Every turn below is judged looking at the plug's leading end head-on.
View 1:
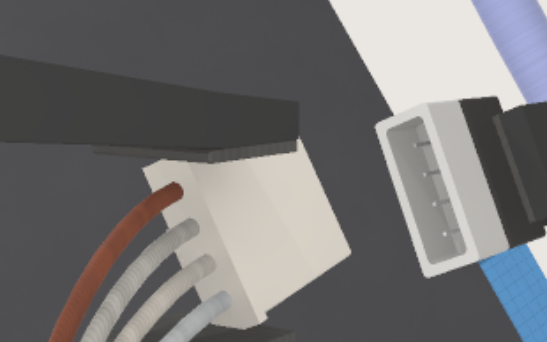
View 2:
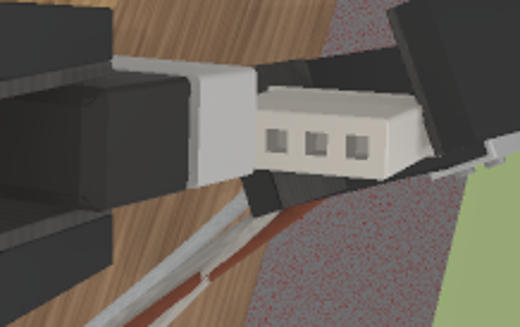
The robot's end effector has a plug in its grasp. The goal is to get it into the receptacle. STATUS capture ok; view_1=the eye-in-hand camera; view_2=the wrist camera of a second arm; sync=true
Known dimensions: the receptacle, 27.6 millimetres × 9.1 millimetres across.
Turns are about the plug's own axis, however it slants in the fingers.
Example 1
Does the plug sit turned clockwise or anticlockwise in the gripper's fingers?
Clockwise
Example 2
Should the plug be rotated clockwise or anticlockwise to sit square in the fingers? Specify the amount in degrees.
23 degrees anticlockwise
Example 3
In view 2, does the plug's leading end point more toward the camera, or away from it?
Toward
